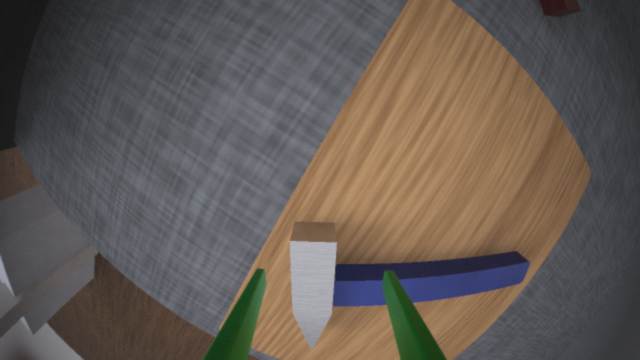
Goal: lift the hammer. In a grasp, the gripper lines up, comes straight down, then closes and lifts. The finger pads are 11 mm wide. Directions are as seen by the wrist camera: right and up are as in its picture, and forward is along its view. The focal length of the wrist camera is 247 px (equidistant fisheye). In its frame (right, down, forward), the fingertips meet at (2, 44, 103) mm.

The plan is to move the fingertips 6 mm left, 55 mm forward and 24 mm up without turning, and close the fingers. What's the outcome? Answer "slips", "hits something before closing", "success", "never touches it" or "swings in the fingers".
never touches it
